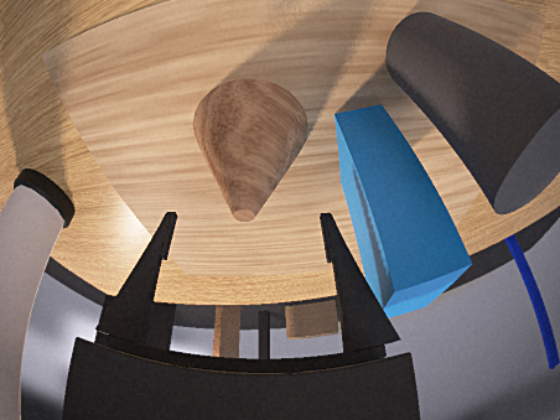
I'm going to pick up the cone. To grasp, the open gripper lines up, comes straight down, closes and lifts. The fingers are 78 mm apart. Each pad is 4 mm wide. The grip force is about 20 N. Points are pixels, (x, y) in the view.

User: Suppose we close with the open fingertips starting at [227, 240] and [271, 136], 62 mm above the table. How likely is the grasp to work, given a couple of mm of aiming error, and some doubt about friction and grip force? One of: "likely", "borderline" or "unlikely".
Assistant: borderline
